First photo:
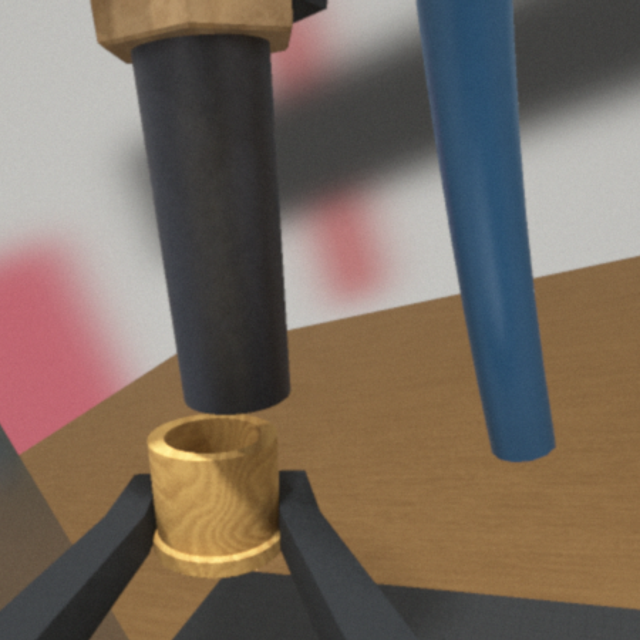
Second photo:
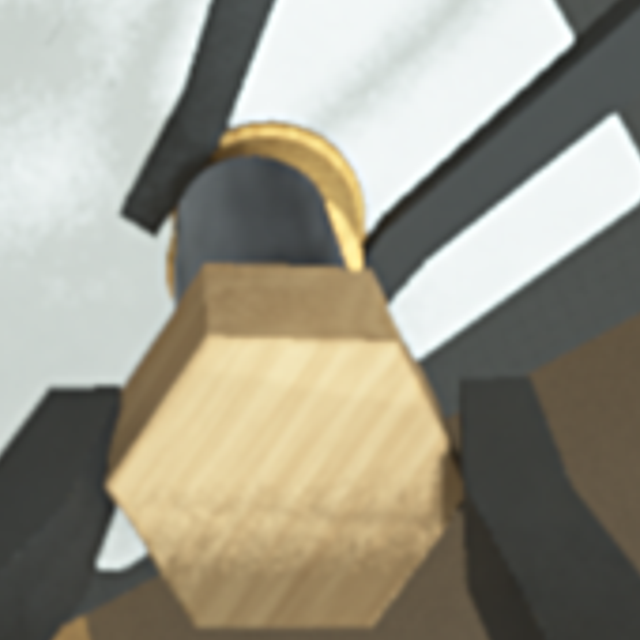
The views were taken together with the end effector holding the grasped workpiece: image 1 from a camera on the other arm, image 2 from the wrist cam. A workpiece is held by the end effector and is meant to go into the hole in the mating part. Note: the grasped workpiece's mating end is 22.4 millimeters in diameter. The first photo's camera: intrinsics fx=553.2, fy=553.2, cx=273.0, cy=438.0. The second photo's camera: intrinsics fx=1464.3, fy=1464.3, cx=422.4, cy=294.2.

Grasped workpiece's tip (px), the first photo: (237, 393)
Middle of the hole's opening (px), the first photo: (213, 434)
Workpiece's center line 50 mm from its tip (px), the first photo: (208, 119)
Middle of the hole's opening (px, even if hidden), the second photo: (263, 271)
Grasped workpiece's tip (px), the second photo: (254, 231)
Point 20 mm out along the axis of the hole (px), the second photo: (258, 322)
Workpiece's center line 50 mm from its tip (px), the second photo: (274, 361)
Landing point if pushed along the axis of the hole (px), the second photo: (257, 203)
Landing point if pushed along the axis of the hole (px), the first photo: (240, 448)
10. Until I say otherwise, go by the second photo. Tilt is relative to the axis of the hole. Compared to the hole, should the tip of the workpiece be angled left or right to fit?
Right.
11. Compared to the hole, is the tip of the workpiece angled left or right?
Left.
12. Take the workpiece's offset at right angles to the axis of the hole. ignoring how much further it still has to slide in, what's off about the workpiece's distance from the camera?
it's too close
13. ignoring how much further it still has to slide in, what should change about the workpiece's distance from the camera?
make it farther
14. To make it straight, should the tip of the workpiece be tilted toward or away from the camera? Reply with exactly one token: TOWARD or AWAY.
TOWARD
